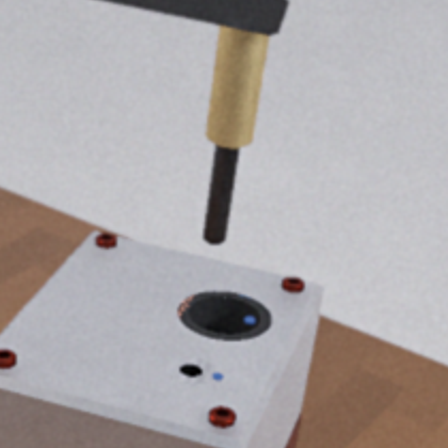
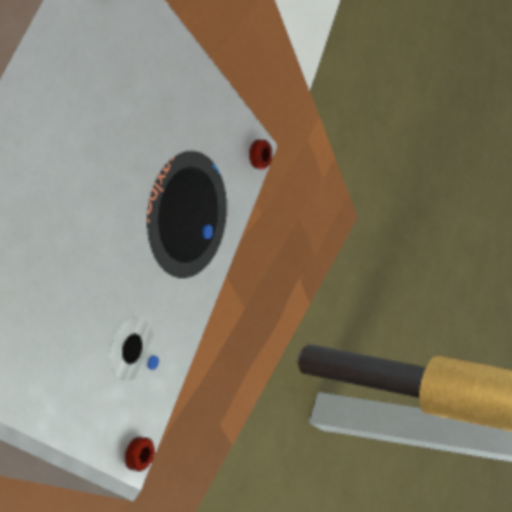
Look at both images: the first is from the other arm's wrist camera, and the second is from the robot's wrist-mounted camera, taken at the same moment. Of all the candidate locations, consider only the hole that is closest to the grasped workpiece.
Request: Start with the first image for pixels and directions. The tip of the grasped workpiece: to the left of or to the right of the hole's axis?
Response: Right
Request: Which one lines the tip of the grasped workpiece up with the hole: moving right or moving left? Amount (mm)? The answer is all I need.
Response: 1.4 mm left
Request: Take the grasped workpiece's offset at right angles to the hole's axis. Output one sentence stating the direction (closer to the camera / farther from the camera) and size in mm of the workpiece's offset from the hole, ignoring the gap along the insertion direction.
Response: The workpiece is 2.2 mm farther from the camera.
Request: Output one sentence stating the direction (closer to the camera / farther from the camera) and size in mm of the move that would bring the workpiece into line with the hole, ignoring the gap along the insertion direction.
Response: Move it 2.2 mm closer to the camera.
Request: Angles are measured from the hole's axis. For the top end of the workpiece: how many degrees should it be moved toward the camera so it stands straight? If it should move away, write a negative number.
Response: -3°
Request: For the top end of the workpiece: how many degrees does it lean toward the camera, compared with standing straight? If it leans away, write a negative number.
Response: +3°
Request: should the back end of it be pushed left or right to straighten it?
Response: left
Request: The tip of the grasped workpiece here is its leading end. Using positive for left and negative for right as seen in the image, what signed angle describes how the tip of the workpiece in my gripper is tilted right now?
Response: 2°
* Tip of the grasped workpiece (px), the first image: [213, 241]
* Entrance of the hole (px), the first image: [190, 370]
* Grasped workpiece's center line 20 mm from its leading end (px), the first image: [230, 124]
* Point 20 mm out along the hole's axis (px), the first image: [202, 269]
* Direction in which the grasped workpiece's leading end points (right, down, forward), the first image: [-0.09, 0.73, 0.68]
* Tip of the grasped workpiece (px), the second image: [302, 358]
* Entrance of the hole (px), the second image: [132, 348]
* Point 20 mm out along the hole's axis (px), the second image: [265, 369]
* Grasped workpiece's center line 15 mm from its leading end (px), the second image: [409, 379]
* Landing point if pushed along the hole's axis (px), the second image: [142, 334]
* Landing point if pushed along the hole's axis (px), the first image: [199, 364]
